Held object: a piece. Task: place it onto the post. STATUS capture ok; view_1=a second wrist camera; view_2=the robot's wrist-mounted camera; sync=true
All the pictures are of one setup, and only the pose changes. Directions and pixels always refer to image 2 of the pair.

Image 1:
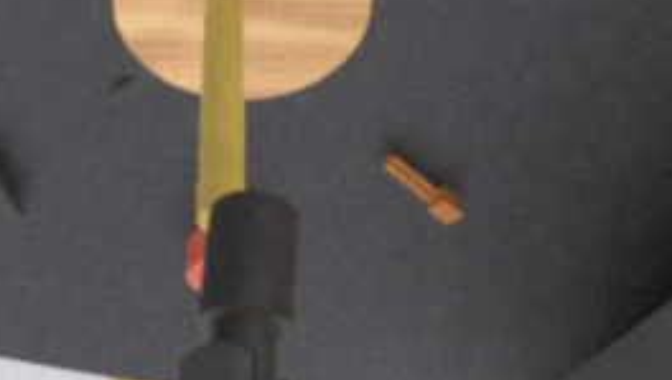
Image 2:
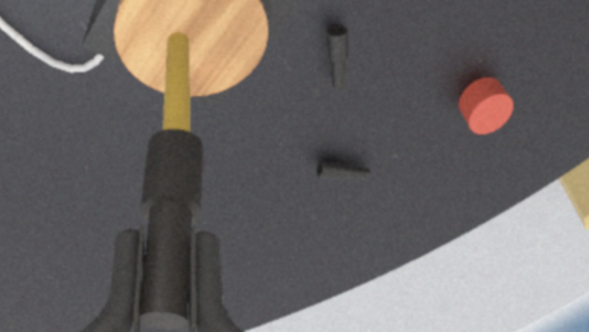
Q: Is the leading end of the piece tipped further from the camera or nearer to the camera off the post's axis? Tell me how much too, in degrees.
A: nearer, 4°

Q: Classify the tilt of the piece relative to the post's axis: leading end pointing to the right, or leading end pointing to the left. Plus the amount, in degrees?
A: right, 2°

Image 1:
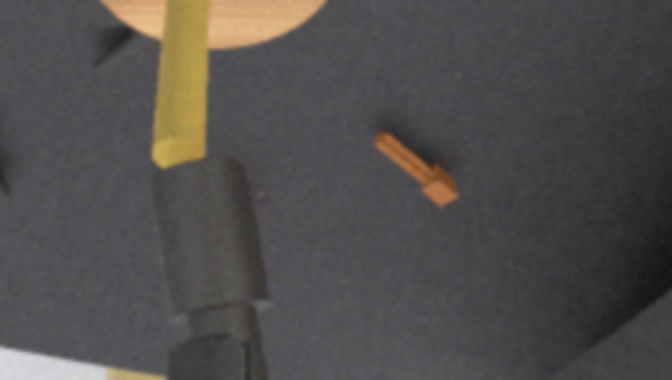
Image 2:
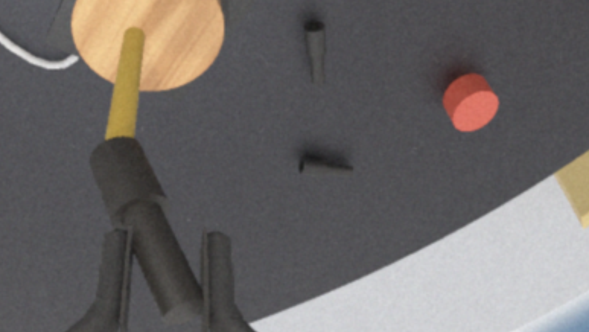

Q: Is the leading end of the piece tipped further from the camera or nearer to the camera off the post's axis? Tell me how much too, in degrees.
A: further, 4°

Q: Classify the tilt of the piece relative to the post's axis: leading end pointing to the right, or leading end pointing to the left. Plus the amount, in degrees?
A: left, 22°

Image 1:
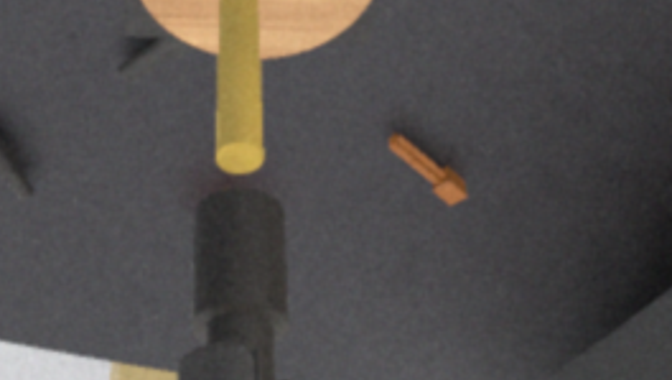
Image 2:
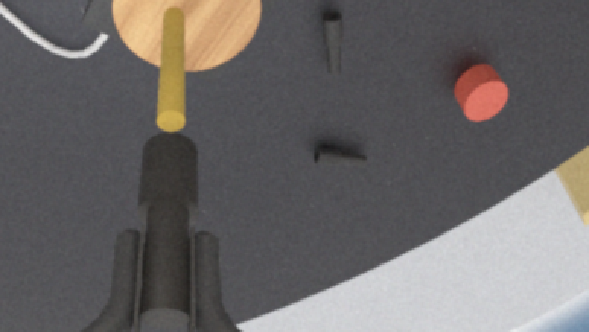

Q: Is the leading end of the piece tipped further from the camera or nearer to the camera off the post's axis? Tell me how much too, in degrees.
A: 0°

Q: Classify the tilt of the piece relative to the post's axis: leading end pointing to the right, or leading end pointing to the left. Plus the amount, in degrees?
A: 0°

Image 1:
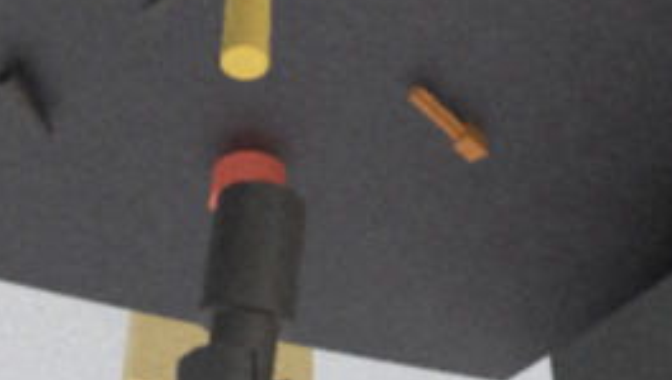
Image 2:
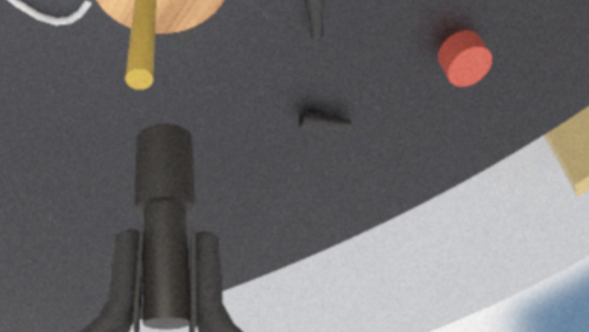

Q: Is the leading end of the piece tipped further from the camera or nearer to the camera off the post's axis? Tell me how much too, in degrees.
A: nearer, 6°

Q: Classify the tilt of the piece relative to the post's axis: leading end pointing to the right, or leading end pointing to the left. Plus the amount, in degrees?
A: left, 2°

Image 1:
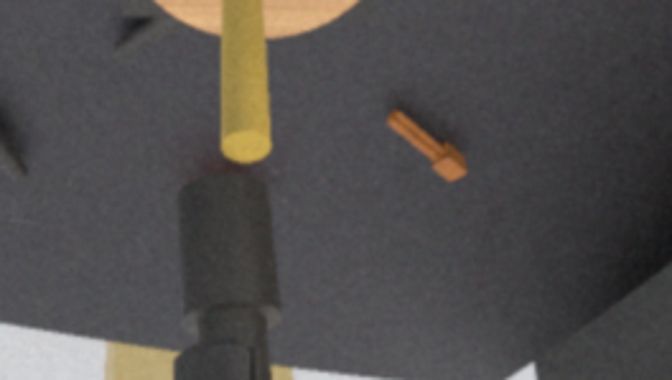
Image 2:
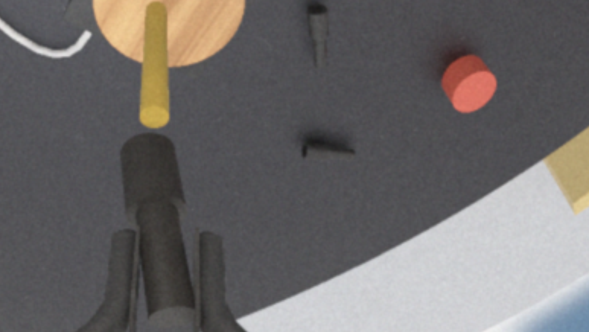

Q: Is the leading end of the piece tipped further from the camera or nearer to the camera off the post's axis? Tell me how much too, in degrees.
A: further, 1°

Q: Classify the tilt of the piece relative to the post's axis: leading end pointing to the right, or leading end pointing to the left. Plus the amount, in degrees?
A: left, 7°
